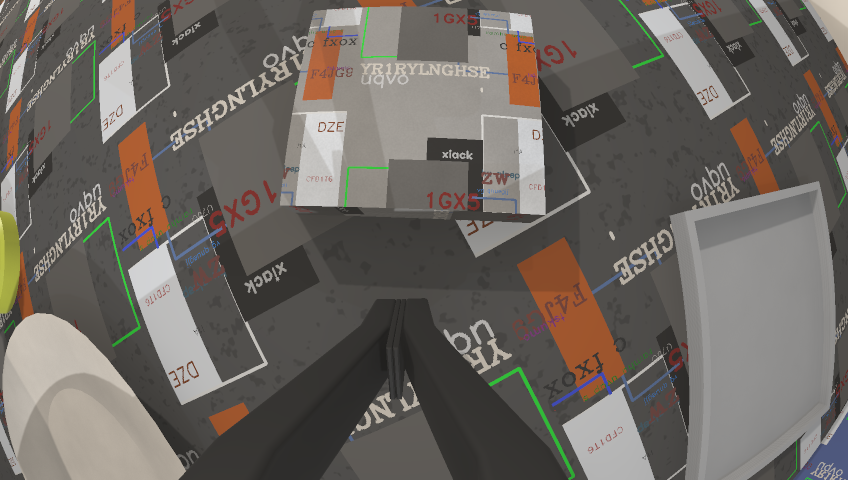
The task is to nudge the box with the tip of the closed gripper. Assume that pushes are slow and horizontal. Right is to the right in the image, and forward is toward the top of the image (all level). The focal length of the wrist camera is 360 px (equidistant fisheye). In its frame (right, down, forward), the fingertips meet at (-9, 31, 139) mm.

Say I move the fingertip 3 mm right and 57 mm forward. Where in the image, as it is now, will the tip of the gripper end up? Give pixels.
(409, 177)

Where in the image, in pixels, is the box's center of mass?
(416, 104)

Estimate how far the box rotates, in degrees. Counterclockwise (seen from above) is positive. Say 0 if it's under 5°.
0

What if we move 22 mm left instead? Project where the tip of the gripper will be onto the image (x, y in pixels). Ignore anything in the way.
(348, 318)

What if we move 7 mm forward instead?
(402, 302)

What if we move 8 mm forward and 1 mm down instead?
(402, 299)

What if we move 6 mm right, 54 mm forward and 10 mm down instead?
(418, 190)

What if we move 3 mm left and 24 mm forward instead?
(393, 259)

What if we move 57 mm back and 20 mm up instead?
(400, 472)
